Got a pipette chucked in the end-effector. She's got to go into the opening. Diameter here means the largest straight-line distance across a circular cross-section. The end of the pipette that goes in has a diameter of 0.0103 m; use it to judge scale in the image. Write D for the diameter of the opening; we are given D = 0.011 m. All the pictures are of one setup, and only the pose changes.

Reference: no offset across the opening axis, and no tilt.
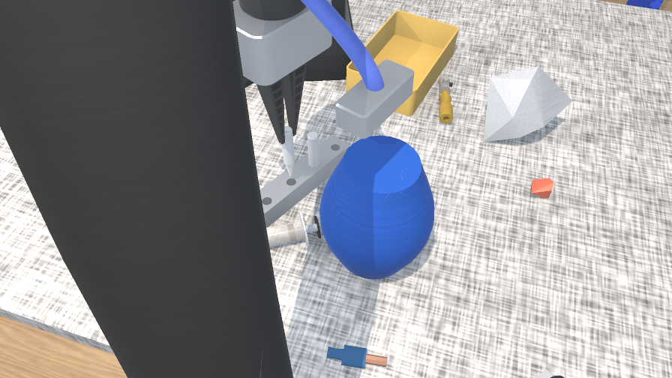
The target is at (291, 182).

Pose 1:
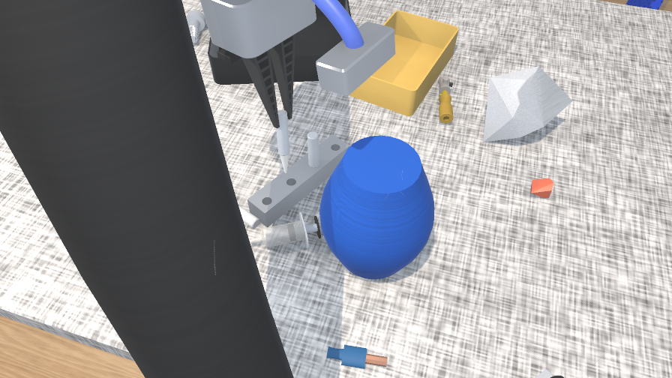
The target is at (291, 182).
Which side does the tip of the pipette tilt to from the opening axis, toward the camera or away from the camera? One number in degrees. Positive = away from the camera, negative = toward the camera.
-20
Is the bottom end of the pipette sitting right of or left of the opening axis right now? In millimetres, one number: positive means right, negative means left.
-5.0
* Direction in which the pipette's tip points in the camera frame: [0.02, 0.87, 0.50]

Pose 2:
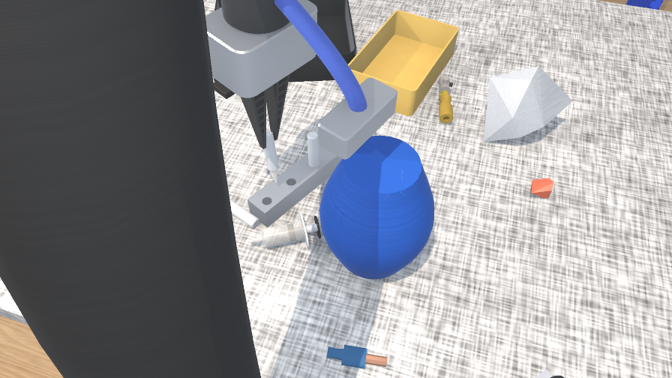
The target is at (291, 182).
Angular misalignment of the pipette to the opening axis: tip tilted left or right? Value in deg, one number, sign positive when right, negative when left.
+3
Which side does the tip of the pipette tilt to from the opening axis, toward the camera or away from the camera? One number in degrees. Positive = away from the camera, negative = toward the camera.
-4
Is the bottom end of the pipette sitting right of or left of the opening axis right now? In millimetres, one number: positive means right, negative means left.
-16.7
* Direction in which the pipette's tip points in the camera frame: [0.05, 0.68, 0.73]

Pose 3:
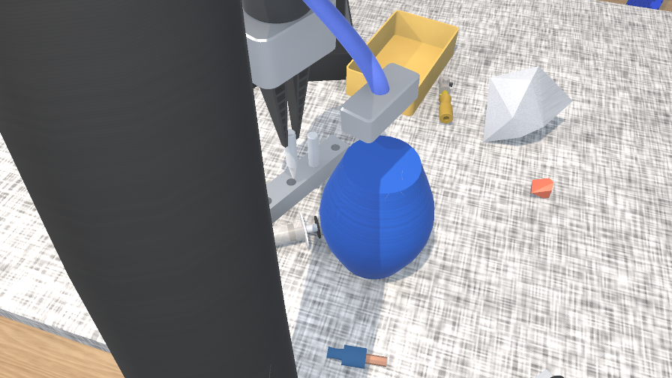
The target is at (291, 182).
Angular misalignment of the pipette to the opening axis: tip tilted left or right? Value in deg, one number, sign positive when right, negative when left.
0
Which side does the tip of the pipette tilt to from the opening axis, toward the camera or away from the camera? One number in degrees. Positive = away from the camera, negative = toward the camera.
+1
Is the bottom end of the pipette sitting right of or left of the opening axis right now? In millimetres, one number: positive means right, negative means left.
+3.0
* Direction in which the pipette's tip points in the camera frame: [-0.01, 0.62, 0.78]

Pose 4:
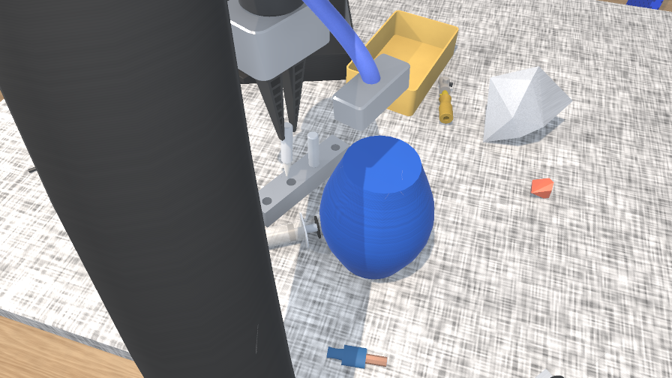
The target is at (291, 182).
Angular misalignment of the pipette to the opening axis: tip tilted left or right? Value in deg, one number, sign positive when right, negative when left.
-4
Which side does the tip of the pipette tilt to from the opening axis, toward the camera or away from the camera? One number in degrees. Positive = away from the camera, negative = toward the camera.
-5
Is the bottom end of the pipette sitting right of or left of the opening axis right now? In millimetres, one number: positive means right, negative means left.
-4.2
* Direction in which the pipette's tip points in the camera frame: [-0.07, 0.71, 0.70]
